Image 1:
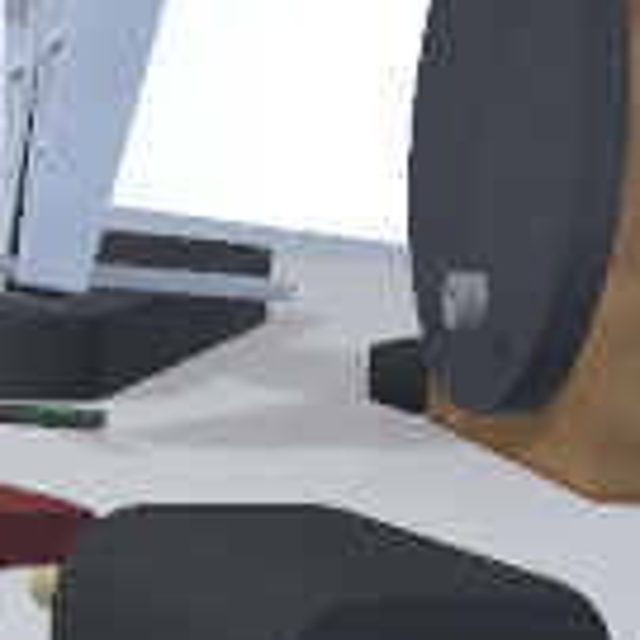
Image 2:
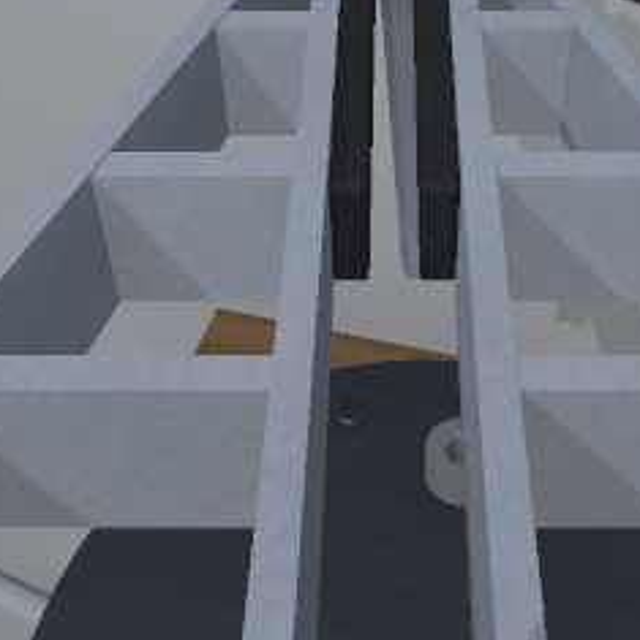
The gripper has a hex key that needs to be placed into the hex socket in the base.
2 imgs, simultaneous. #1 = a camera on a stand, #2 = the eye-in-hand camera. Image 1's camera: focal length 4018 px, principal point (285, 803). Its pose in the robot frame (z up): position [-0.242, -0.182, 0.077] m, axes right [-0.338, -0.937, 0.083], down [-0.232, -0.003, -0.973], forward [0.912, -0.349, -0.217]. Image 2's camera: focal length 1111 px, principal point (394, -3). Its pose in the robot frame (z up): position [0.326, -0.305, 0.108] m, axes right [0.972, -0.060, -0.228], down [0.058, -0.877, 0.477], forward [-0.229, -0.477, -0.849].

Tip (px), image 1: (289, 291)
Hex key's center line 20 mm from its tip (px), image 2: (408, 113)
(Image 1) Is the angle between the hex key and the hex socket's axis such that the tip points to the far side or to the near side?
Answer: Far side
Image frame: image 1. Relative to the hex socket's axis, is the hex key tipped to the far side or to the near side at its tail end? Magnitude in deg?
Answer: 5° to the near side
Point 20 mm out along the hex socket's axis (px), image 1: (320, 292)
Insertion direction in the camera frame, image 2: [-0.03, 0.87, 0.50]
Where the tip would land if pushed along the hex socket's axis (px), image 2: (410, 440)
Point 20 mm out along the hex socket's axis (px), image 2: (474, 322)
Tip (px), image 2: (419, 270)
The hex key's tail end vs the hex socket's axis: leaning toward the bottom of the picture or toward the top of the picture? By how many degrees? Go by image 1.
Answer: 1° up
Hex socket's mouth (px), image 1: (451, 300)
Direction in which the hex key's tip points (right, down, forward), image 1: [0.94, 0.03, 0.35]
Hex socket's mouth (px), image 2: (462, 448)
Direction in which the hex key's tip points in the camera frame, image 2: [0.06, 0.86, 0.50]
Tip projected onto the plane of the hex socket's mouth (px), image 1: (463, 301)
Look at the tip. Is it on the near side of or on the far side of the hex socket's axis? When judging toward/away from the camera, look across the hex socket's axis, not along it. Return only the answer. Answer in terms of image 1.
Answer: Near side
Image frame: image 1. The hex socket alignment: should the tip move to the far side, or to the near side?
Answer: Far side
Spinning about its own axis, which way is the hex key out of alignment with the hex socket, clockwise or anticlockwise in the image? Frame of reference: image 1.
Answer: It's out anticlockwise.
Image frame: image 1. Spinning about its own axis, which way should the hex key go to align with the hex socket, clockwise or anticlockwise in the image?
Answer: It should go clockwise.
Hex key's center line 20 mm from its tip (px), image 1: (158, 280)
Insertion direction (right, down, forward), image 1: [0.96, 0.02, 0.26]
